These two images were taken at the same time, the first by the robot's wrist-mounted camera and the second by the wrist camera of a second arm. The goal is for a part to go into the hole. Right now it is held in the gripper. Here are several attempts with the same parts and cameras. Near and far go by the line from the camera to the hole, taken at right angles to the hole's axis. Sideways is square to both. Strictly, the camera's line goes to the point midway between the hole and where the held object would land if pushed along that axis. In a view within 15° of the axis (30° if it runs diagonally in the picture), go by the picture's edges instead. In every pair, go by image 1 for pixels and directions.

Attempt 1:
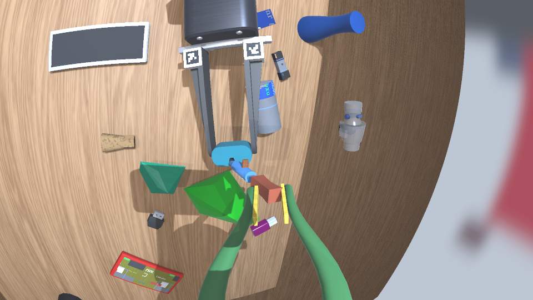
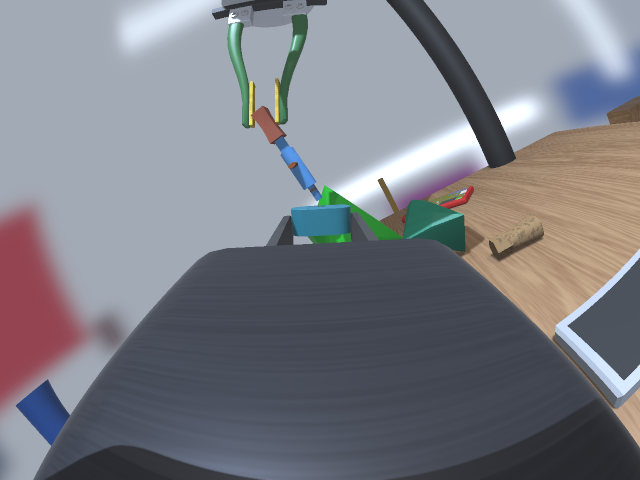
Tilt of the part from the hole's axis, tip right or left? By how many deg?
Left, 27°
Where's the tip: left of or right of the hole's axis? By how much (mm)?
Right, 0.9 mm
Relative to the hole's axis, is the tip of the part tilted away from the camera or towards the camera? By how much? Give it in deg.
Away, 14°
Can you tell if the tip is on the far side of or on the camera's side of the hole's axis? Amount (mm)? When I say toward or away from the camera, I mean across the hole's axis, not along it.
Far side, 0.6 mm
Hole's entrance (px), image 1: (231, 159)
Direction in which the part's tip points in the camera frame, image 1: [-0.51, -0.25, 0.82]
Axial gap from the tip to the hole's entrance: 4.2 mm

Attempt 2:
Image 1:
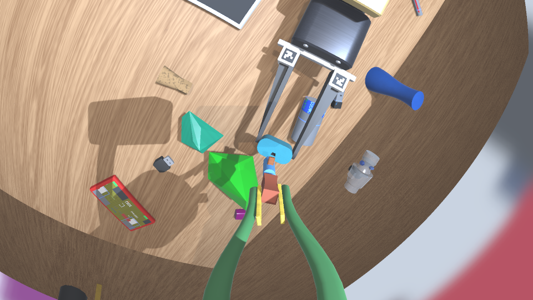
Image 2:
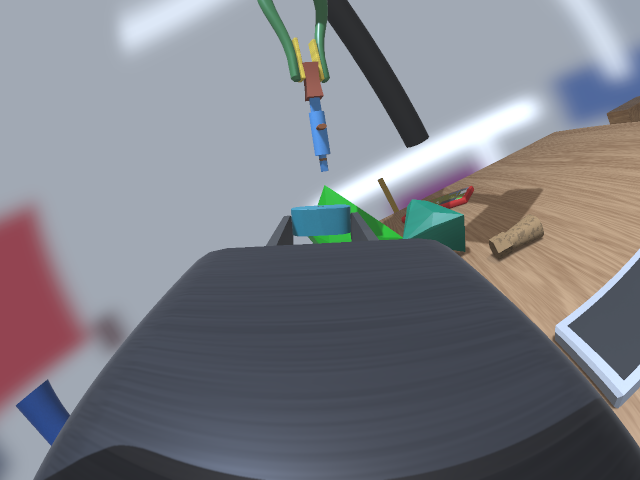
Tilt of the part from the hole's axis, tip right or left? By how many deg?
Left, 6°
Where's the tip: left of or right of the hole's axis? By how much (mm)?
Left, 3.4 mm
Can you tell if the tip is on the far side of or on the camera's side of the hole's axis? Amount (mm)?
Camera's side, 3.3 mm
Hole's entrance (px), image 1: (273, 154)
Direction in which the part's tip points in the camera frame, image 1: [0.00, -0.31, 0.95]
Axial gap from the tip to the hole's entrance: 21.7 mm

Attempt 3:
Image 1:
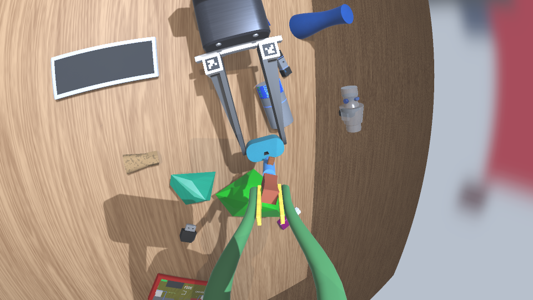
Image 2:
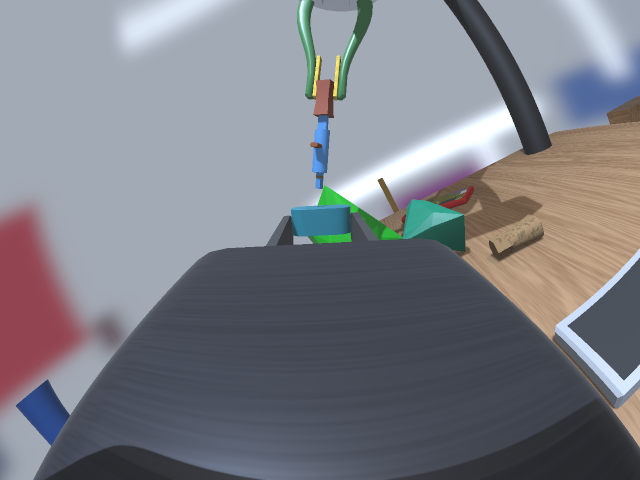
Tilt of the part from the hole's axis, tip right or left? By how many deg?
Right, 7°
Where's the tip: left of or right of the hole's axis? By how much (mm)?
Right, 0.7 mm
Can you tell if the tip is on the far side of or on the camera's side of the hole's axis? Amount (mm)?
Far side, 1.0 mm
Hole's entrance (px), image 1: (266, 153)
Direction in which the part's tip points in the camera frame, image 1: [0.00, -0.31, 0.95]
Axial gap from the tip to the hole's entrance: 11.2 mm

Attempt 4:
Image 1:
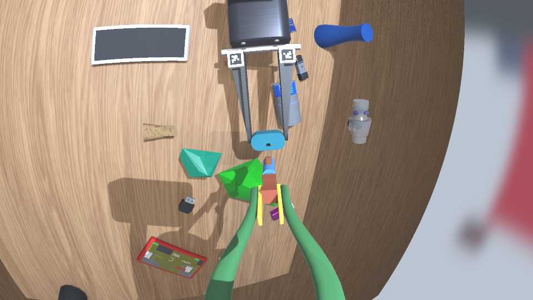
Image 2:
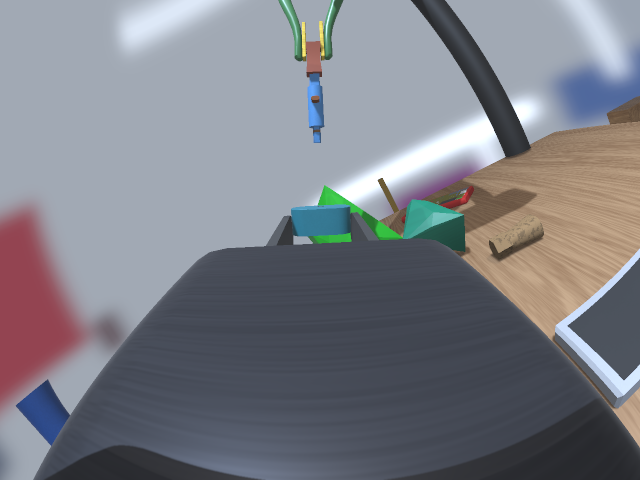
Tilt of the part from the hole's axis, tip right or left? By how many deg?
0°
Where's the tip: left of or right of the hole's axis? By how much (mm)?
0.0 mm
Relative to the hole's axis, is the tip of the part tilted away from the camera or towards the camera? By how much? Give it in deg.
0°
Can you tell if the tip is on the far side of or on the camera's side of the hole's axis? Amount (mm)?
0.0 mm
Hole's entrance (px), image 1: (268, 144)
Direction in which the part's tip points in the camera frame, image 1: [0.00, -0.31, 0.95]
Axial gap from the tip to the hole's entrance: 40.1 mm
